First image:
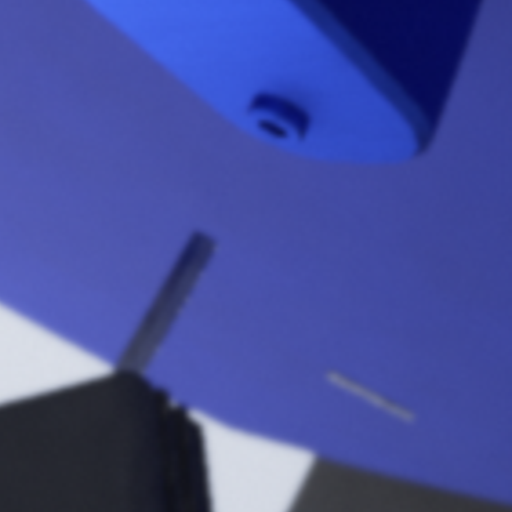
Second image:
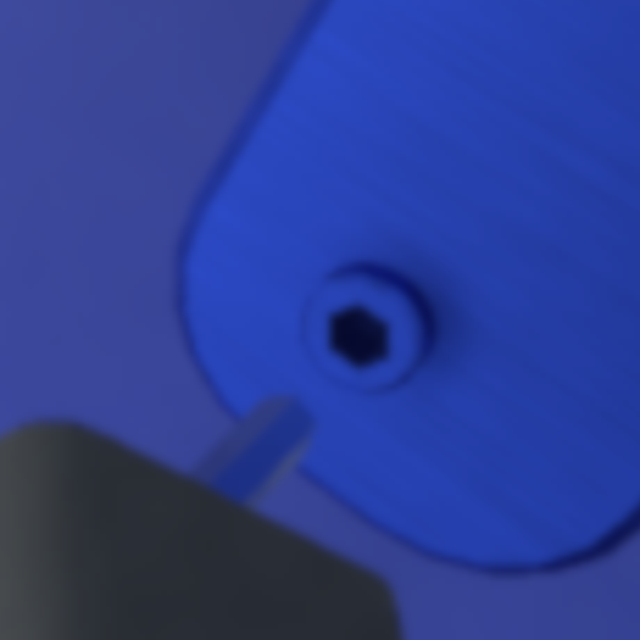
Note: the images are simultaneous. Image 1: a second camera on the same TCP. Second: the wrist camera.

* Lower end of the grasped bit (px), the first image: (205, 238)
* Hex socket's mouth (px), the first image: (273, 128)
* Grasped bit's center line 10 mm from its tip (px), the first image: (159, 318)
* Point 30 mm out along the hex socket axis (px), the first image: (153, 366)
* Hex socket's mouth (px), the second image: (358, 336)
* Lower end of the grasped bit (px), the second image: (287, 422)
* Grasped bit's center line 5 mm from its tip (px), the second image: (252, 459)
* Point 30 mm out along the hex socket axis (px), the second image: (134, 576)
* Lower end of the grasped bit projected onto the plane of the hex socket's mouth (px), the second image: (388, 314)
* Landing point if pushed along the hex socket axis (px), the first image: (264, 118)

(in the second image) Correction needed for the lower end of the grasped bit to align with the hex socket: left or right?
Left

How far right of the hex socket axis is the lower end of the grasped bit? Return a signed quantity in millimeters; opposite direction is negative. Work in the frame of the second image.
1.5

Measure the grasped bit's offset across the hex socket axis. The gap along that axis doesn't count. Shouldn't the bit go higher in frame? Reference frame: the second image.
No

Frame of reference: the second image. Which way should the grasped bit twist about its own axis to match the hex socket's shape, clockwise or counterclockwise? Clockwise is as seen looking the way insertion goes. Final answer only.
Counterclockwise

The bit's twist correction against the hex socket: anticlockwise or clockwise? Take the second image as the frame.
The twist correction is anticlockwise.
